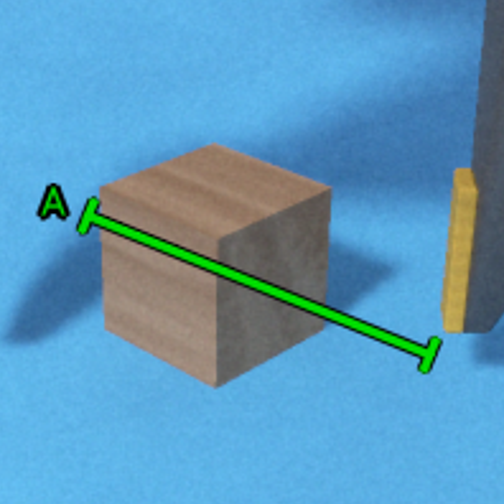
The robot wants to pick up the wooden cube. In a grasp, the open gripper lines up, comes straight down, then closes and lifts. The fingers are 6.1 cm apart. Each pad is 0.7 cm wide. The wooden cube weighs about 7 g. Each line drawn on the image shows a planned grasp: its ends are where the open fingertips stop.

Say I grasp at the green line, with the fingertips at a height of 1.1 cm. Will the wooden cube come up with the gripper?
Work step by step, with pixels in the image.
Open fingertips: (88, 215) and (429, 354)
Way in: clear.
The fingers overlap it by 1.2 cm from their tips.
Width at the pads: 2.1 cm
Once gripped, the pads press on it head-on.
Weight: about 7 g
Center of mass: (214, 260), 0.1 cm horizontally from the middle of where it's gripped
The pads can hold that.
Answer: Yes
